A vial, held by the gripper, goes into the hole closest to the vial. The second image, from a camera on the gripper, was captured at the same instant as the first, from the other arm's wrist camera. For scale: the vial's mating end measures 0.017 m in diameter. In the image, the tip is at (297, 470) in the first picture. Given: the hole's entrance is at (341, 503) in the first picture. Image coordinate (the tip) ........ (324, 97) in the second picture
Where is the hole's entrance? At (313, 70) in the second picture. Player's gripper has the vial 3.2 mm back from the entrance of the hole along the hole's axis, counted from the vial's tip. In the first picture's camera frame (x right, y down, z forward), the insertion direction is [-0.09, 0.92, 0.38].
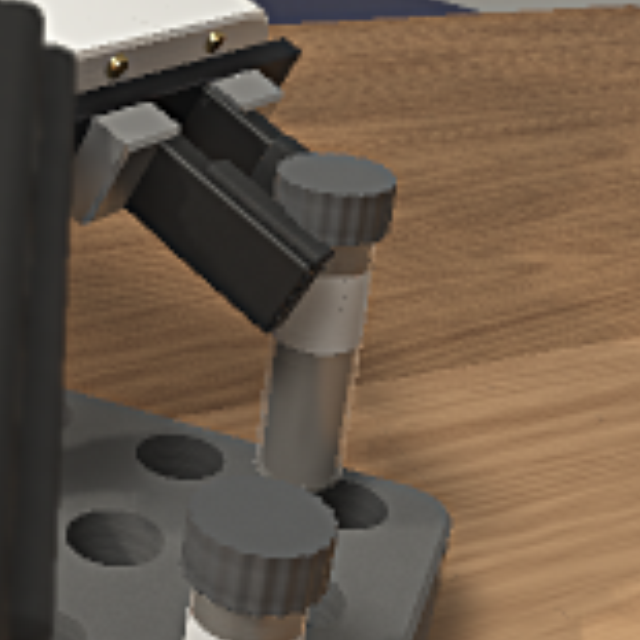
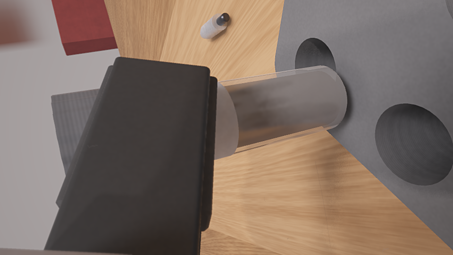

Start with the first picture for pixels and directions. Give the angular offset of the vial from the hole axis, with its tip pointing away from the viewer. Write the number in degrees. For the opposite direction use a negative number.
3
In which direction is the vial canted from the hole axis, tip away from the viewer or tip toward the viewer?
Away
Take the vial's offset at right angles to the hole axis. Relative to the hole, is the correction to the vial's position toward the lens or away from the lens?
Toward the lens
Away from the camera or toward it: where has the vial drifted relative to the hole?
Away from it
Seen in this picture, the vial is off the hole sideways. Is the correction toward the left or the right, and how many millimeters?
Toward the right, 9 mm
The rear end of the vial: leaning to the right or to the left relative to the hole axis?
Left
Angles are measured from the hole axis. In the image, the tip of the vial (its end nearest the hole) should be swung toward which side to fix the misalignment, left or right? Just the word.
left
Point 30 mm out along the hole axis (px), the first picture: (366, 366)
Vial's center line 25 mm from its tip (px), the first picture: (312, 360)
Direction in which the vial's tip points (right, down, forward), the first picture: [-0.05, 0.90, 0.43]
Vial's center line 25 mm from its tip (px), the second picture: (243, 114)
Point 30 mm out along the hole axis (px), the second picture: (218, 90)
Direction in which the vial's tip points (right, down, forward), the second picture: [0.89, -0.20, 0.41]
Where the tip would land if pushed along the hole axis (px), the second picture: (334, 94)
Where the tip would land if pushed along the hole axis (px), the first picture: (295, 484)
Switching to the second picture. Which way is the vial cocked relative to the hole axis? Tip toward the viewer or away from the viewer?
Away
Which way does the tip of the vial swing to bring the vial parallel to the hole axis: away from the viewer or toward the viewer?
Toward
